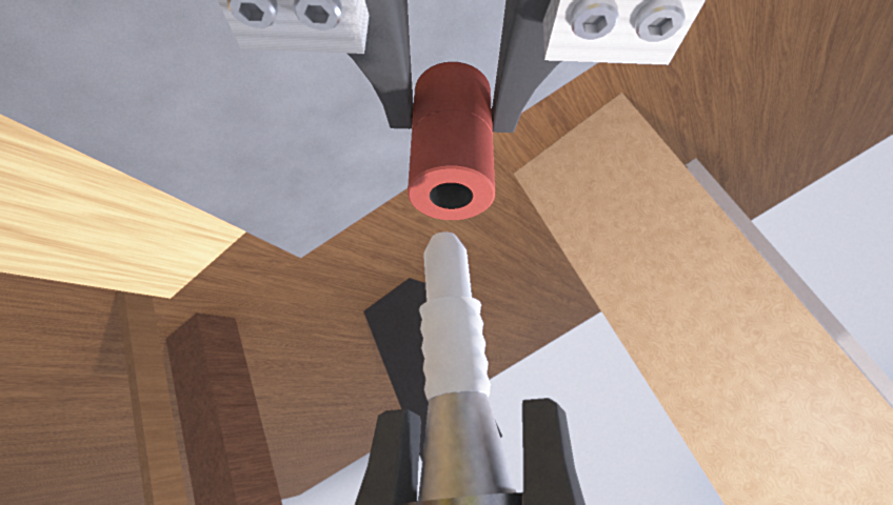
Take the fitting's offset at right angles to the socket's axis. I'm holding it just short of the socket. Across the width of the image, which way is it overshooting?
To the left.
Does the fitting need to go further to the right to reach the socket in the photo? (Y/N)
Y
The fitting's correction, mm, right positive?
1 mm
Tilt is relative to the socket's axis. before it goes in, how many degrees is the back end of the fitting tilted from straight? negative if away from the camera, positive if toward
-4°
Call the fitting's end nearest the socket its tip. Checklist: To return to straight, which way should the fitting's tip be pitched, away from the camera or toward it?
The tip should be pitched 4° away from the camera.
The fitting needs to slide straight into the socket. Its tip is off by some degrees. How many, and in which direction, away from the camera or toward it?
4 degrees, toward the camera.
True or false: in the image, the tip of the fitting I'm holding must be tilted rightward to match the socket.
True
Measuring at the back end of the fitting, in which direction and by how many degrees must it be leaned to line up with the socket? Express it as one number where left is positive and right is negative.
+6°
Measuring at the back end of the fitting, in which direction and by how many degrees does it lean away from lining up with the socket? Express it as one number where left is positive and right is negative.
-6°
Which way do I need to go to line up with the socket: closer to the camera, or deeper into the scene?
Deeper into the scene.
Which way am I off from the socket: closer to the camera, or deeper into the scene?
Closer to the camera.
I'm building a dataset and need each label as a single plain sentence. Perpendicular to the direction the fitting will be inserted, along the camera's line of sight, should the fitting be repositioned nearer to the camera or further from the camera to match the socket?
It should be repositioned further from the camera.
